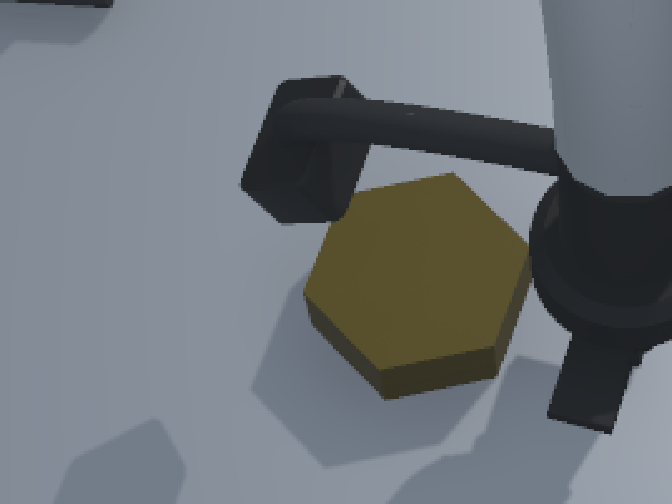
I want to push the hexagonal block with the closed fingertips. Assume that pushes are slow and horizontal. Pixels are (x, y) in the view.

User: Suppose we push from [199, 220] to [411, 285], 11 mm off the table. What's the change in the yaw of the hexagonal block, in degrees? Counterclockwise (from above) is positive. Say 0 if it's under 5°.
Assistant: 0
